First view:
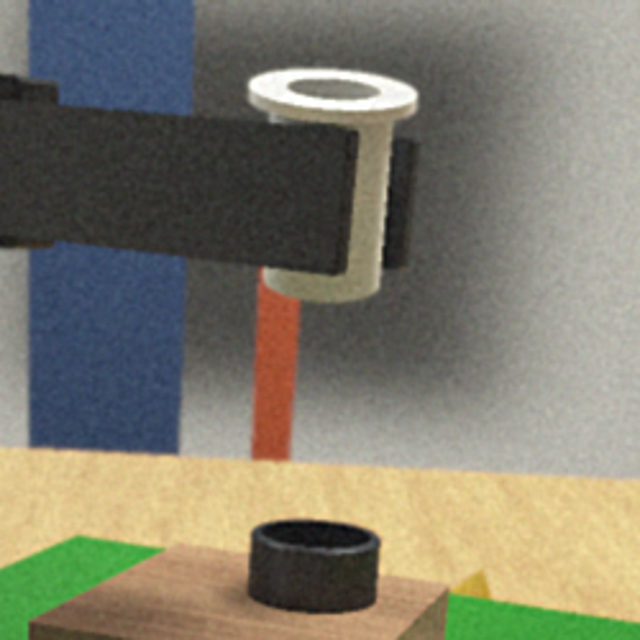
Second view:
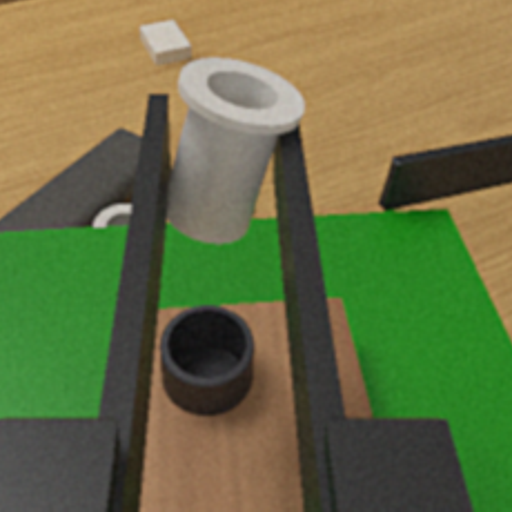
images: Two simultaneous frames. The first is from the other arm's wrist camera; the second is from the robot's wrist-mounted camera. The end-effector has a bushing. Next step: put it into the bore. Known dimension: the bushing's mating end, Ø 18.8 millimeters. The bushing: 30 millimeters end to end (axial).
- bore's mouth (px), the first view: (315, 534)
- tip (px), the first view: (321, 281)
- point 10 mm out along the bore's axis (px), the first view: (319, 477)
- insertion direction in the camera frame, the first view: [-0.06, 0.95, 0.30]
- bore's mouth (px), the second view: (207, 342)
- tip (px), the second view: (206, 212)
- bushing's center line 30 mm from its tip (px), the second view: (242, 90)
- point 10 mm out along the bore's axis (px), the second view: (206, 313)
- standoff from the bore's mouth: 42.5 mm
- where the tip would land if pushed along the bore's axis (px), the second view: (207, 349)
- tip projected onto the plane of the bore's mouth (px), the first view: (305, 532)
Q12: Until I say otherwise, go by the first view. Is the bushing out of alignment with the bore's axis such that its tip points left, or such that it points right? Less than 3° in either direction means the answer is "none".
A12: none
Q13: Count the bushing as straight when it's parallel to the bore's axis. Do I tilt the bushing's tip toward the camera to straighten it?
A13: Yes.
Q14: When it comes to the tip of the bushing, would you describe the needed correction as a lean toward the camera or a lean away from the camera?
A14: Toward
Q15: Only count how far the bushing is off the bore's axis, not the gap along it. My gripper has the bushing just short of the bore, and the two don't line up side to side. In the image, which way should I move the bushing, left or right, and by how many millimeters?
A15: Right, 1.8 mm
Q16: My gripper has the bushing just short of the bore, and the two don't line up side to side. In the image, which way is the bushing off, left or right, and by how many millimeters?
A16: Left, 1.8 mm
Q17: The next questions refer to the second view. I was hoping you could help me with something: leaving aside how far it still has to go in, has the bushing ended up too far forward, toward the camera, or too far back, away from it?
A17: forward
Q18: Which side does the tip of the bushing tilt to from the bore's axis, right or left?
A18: left
